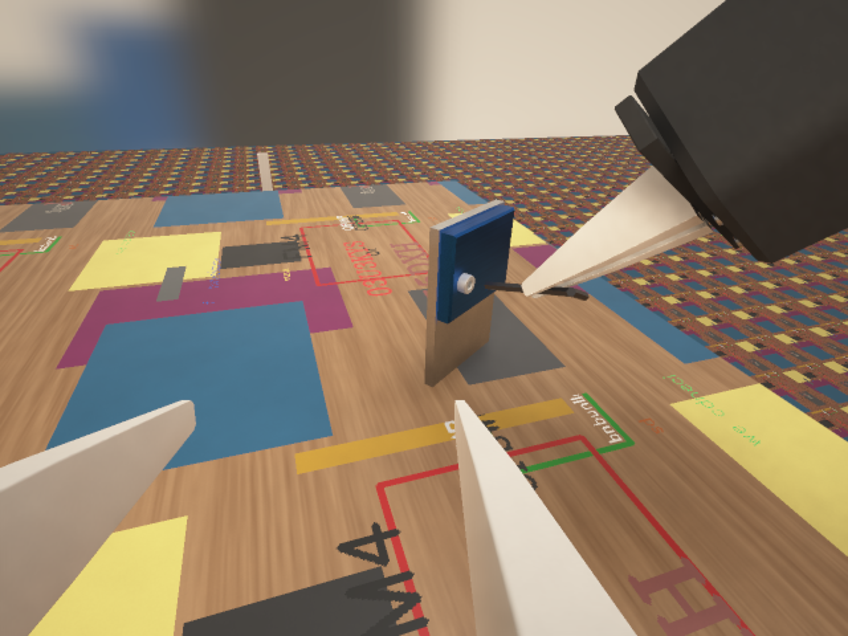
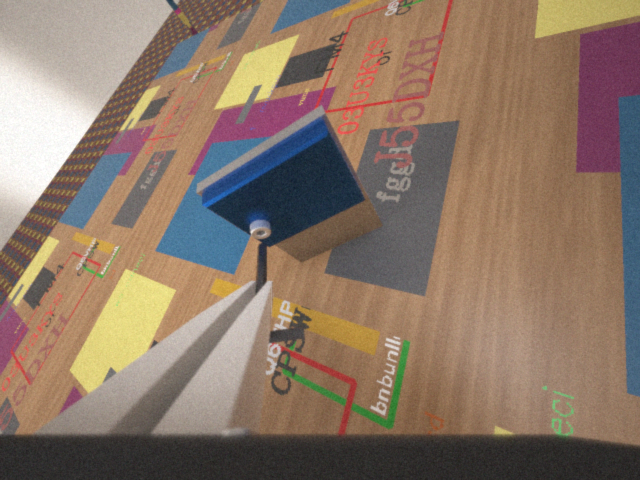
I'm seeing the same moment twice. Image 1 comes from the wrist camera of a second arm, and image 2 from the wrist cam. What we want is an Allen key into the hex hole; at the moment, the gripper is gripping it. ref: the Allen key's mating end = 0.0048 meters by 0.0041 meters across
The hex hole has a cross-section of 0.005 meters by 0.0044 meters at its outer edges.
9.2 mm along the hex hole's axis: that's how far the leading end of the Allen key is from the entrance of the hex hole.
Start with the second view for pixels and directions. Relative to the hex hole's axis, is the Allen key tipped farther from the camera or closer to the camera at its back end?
closer
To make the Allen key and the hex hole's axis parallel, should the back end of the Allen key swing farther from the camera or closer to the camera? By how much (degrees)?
farther, 11°
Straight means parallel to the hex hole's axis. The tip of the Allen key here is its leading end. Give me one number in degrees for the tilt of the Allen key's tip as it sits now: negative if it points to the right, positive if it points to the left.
-7°
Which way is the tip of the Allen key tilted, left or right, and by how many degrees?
Right, 7 degrees
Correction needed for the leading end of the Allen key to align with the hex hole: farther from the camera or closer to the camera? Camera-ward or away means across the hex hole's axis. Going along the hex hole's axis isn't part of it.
farther
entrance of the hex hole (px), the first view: (470, 285)
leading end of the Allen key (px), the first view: (486, 285)
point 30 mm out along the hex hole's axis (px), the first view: (519, 301)
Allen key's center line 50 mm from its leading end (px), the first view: (576, 292)
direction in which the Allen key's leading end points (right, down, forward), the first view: [-0.79, -0.12, 0.60]
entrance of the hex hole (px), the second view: (261, 233)
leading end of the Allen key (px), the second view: (262, 245)
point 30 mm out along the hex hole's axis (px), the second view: (268, 285)
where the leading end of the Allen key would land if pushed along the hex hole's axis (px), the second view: (260, 230)
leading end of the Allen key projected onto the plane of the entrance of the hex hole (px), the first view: (471, 280)
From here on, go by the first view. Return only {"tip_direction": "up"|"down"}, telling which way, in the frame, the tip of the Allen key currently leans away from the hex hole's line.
{"tip_direction": "down"}
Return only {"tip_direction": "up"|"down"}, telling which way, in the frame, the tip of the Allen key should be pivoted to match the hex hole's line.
{"tip_direction": "up"}
